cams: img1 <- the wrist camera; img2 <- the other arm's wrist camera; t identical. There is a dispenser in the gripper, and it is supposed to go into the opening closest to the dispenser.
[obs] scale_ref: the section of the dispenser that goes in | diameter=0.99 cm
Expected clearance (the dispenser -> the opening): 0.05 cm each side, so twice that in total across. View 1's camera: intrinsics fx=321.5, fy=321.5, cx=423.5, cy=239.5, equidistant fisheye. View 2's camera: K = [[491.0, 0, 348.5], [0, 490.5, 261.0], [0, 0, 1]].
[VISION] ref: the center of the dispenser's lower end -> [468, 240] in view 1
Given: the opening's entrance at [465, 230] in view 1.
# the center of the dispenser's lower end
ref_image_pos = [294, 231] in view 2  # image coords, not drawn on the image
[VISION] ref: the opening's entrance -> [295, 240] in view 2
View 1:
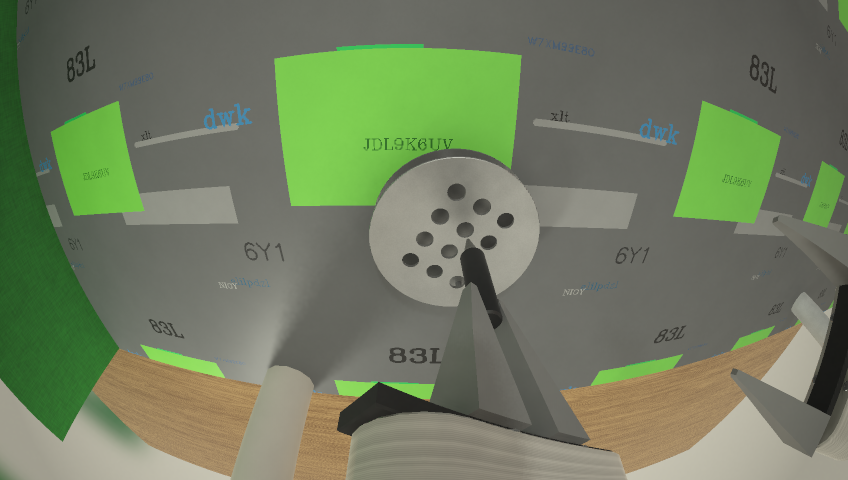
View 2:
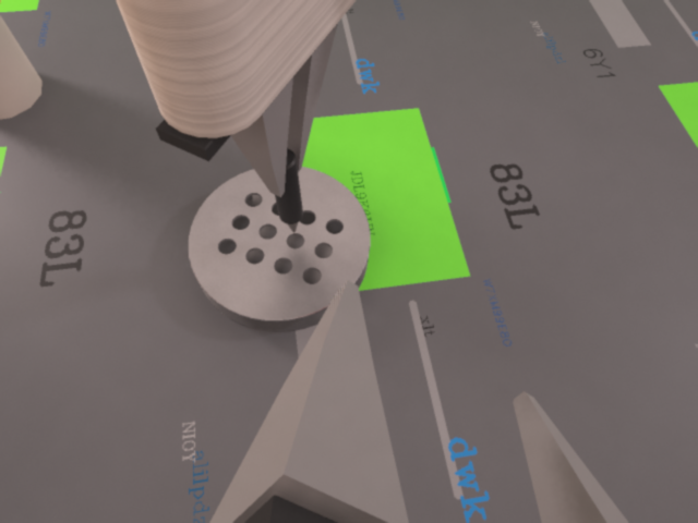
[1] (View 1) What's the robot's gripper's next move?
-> It's lined up and straight, so guide it straight in.
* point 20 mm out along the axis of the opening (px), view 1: [469, 247]
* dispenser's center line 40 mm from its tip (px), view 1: [478, 284]
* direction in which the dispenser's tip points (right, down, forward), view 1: [-0.02, -0.53, 0.85]
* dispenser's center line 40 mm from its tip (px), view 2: [287, 189]
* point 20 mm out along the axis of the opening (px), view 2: [293, 222]
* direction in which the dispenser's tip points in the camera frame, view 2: [-0.01, 0.46, 0.89]
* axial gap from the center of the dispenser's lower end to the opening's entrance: 11.6 mm
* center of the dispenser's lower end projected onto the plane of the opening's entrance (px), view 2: [295, 241]
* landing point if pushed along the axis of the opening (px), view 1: [465, 230]
